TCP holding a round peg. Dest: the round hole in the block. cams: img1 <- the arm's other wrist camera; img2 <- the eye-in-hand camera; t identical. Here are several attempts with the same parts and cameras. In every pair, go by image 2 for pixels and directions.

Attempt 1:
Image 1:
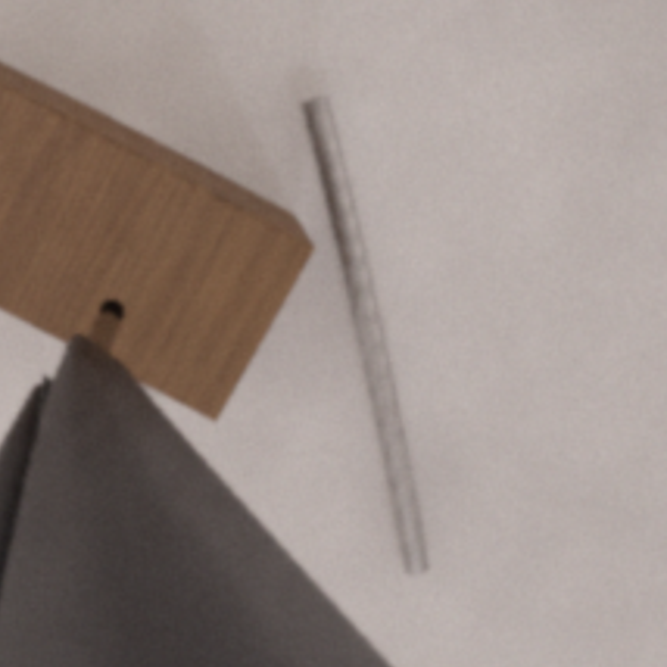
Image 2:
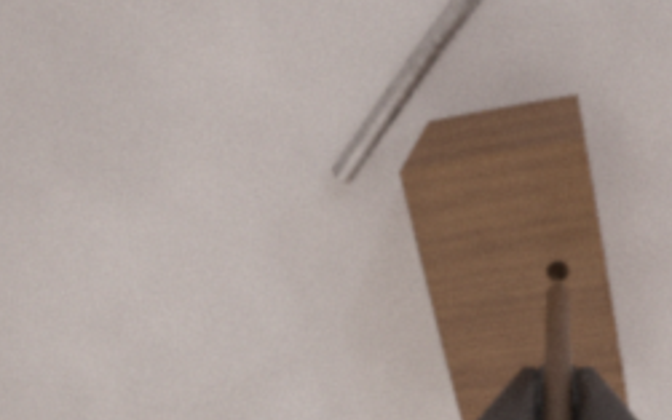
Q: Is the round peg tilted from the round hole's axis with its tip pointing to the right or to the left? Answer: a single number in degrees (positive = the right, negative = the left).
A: 0.0
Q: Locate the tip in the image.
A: (557, 293)
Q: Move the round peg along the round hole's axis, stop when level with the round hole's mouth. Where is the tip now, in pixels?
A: (557, 271)

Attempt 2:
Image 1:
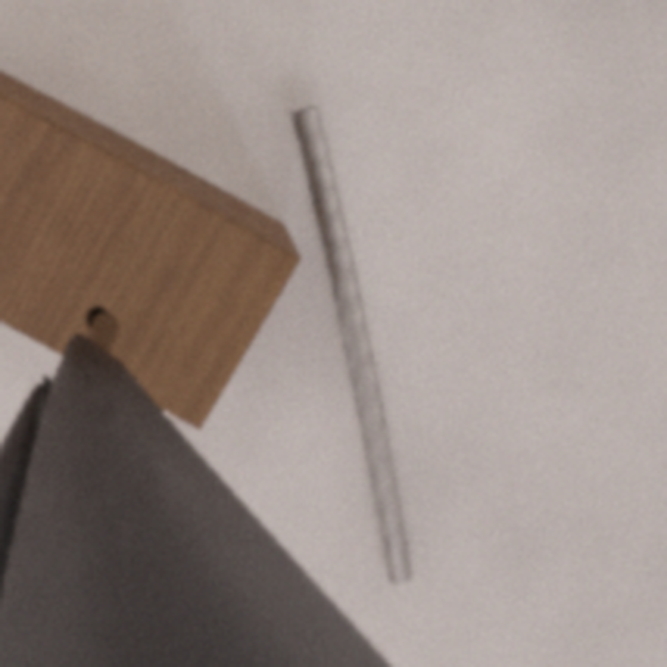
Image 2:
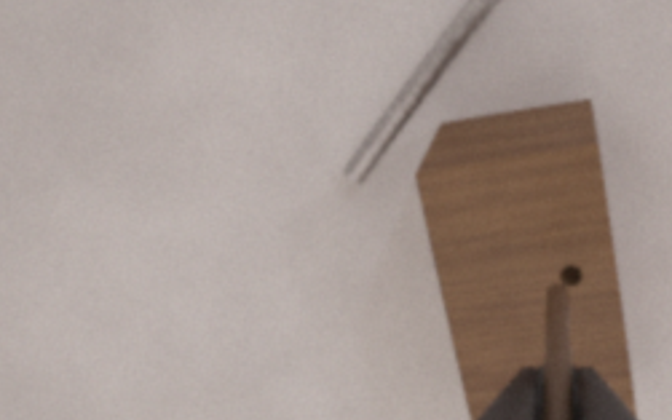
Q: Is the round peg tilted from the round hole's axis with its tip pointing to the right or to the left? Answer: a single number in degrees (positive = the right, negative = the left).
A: 0.0
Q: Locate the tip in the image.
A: (557, 293)
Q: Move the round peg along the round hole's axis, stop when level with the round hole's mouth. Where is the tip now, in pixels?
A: (557, 270)
